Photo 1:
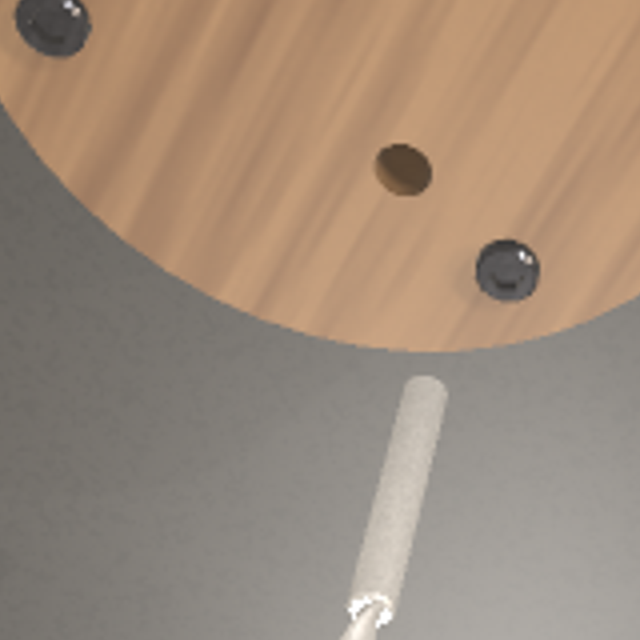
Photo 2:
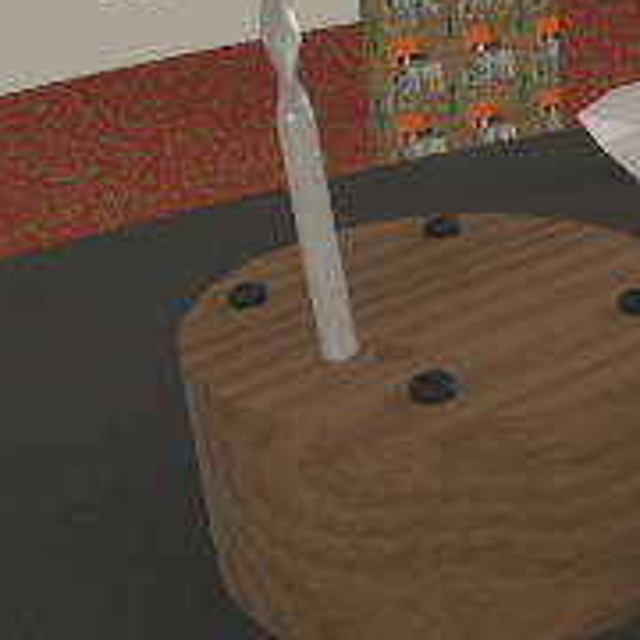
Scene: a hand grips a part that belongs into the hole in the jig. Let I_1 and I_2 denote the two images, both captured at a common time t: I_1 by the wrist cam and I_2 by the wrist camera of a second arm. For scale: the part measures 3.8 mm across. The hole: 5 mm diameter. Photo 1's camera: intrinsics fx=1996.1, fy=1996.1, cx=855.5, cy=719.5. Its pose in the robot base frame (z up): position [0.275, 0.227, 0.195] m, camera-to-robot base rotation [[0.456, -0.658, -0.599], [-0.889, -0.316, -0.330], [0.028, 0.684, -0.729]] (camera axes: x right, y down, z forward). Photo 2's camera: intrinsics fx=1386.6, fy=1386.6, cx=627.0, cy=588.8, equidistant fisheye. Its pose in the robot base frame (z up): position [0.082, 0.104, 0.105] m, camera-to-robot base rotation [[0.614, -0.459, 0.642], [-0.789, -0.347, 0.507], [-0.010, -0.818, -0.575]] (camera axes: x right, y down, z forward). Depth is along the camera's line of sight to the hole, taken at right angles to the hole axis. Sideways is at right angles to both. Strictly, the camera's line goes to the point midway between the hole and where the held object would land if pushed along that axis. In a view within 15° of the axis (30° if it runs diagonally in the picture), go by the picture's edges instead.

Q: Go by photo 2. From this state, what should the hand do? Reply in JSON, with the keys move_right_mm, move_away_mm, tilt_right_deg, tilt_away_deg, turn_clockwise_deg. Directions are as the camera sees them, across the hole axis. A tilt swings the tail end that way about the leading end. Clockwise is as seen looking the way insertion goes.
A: {"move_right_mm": 6.1, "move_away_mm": 16.1, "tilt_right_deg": 4, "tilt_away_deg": 3, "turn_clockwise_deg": 0}
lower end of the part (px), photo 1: (426, 389)
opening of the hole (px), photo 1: (403, 170)
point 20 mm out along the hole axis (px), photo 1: (368, 291)
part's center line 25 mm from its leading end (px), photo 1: (377, 582)
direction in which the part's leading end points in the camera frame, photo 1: [0.02, -0.74, 0.67]
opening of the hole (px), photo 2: (394, 353)
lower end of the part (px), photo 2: (341, 354)
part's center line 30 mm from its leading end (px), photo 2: (291, 95)
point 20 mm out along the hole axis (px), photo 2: (380, 198)
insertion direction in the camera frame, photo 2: [0.01, 0.82, 0.58]
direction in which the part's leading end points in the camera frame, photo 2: [0.07, 0.77, 0.63]
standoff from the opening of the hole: 8.1 mm
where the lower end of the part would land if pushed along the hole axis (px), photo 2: (349, 420)
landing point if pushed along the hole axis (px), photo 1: (437, 340)
